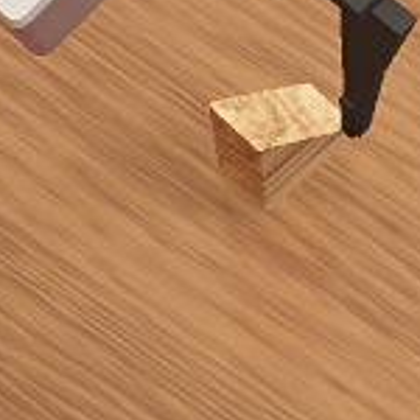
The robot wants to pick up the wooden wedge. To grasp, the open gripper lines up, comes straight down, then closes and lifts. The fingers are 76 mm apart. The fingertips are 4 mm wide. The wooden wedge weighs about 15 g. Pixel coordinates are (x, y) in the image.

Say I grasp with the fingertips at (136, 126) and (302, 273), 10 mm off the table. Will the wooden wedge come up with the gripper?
No
